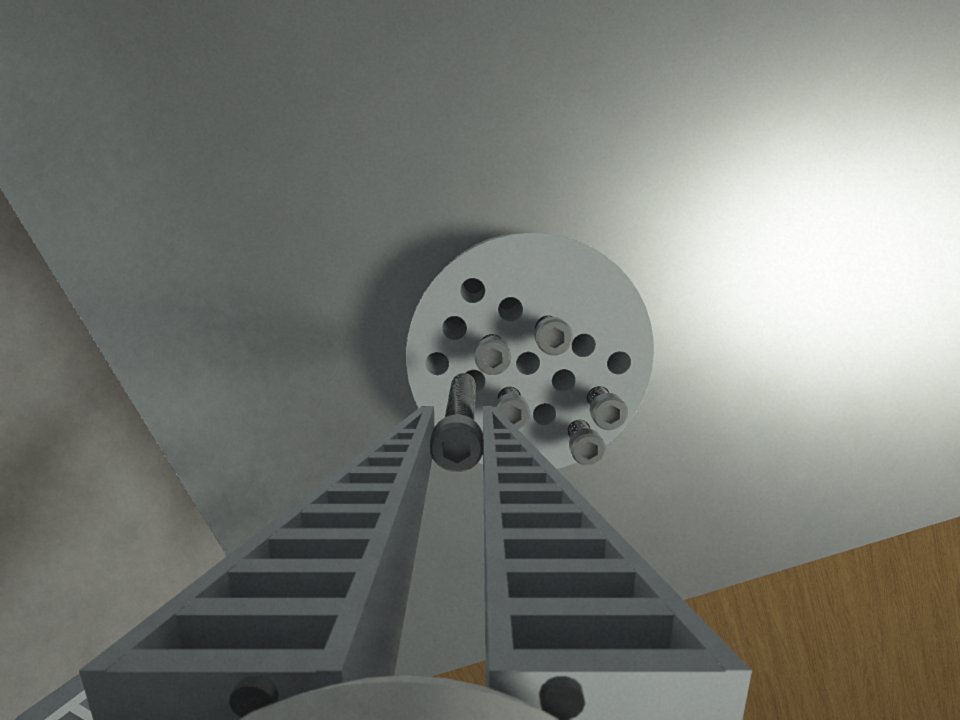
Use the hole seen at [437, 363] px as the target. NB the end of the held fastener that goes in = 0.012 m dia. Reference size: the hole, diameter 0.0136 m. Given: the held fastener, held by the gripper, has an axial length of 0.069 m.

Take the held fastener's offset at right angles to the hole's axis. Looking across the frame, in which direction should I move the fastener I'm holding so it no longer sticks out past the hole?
To the left.
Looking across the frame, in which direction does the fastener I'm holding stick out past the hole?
To the right.
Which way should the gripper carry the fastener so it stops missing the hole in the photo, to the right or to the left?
It should carry it to the left.
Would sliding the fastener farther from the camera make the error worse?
No
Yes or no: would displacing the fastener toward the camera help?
No
